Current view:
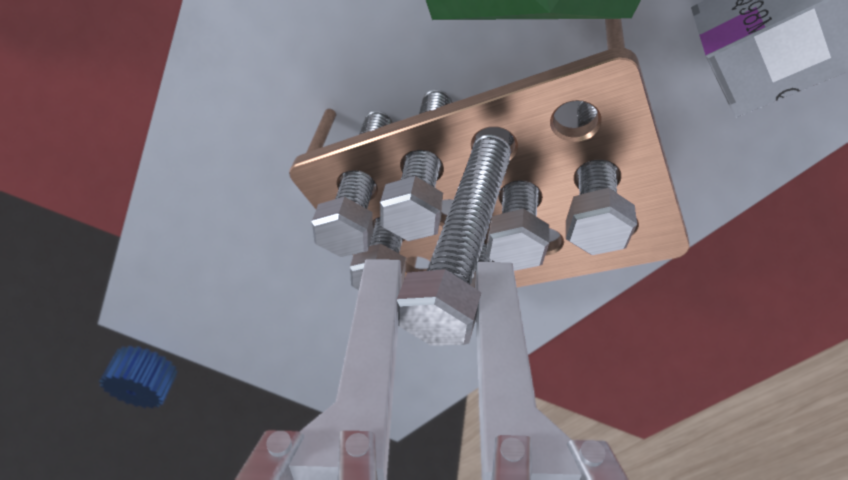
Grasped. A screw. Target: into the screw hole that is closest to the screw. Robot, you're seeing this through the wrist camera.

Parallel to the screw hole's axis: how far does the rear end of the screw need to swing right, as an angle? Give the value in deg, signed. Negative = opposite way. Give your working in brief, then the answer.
Tip at (492, 149)
50 mm back along its center line: (449, 276)
If it were straight, that would be at (477, 274)
The difference has a component of 27.7 px left
At about 3.97 px/mm, that's 27.7 / 3.97 = 7.0 mm
Its rear end leans asin(7.0 / 50) = 8° that way, so its tip points right
=> 8
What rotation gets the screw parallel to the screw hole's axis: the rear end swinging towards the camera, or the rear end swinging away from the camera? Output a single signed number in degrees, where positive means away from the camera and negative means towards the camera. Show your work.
Tip at (492, 149)
50 mm back along its center line: (449, 276)
If it were straight, that would be at (477, 274)
The difference has a component of 6.9 px away from the camera
At about 2.52 px/mm, that's 6.9 / 2.52 = 2.7 mm
Its rear end leans asin(2.7 / 50) = 3° that way, so its tip points towards the camera
=> -3
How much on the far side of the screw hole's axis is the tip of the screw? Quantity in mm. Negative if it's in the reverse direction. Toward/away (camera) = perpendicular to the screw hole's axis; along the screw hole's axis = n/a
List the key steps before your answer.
Tip at (492, 149), screw hole at (494, 145)
Gap along the axis ≈ 10.6 mm
Pushed straight in, it lands at (495, 128)
Its miss has a component of 17.5 px towards the camera
Scale that way ≈ 2.51 px/mm
Offset = 17.5 / 2.51 = 7.0 mm
=> -7.0
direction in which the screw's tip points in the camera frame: [0.29, -0.74, 0.61]
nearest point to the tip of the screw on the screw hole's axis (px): (491, 166)
